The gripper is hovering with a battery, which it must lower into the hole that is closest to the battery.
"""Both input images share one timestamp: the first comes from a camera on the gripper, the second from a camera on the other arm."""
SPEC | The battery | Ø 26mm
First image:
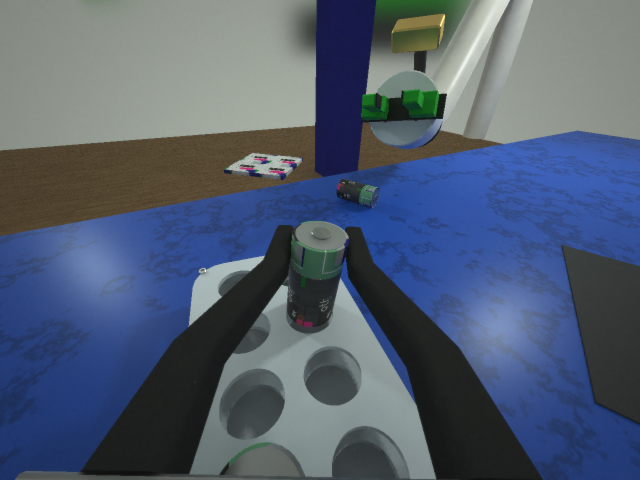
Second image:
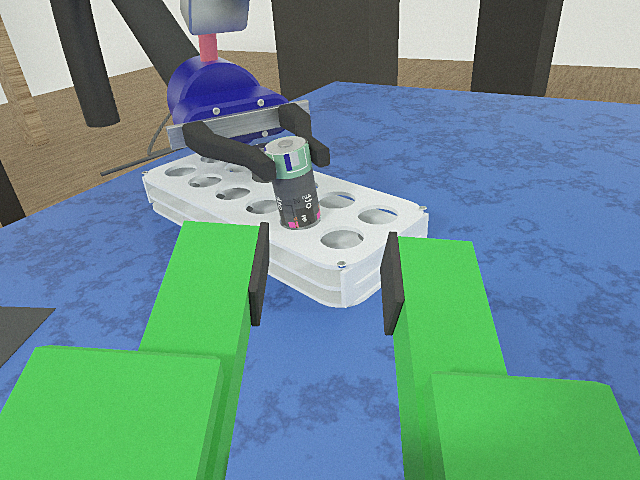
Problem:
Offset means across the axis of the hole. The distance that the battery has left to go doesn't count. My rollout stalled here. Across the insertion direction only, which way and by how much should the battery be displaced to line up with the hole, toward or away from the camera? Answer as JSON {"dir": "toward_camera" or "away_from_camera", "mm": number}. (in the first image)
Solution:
{"dir": "toward_camera", "mm": 1.3}
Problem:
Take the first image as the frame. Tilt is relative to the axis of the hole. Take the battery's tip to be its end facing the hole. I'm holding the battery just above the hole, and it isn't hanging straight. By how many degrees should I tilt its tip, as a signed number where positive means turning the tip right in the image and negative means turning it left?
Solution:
6°
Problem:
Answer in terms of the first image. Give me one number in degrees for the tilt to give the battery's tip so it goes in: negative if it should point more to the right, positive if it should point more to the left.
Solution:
-6°
